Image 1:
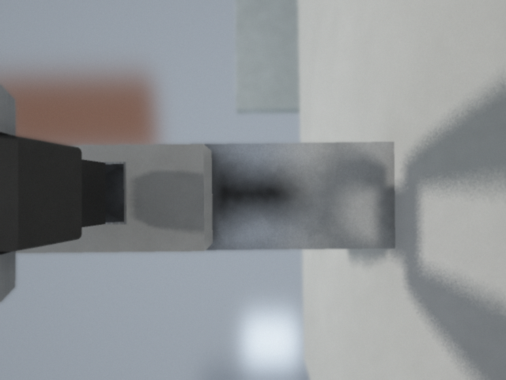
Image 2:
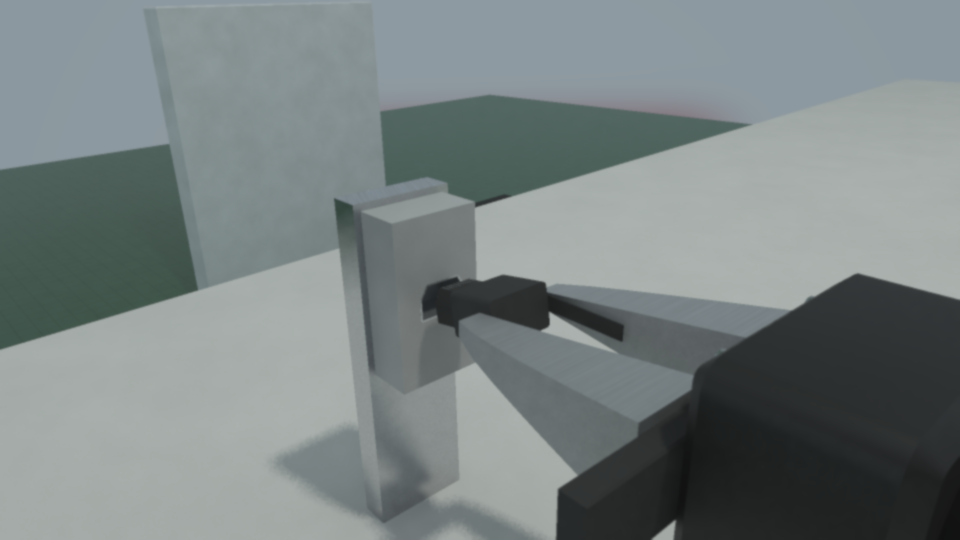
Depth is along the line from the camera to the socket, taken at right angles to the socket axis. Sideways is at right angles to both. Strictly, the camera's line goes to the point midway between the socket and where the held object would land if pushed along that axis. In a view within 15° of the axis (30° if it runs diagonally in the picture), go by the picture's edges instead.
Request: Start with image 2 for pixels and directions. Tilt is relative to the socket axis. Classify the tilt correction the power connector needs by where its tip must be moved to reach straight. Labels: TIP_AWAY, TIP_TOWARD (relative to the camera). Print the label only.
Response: TIP_TOWARD

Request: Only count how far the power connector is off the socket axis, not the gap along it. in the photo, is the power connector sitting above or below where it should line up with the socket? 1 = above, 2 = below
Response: 1

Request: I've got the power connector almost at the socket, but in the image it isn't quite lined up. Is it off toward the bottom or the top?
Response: top

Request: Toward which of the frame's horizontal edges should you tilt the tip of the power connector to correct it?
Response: Toward the top edge

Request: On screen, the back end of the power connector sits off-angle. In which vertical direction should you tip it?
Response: Down

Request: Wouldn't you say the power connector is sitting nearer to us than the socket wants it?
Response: Yes

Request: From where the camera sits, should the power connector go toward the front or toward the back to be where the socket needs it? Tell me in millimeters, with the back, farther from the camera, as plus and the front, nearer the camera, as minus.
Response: +0.9 mm

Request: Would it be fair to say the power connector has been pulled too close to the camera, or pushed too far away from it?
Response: pulled
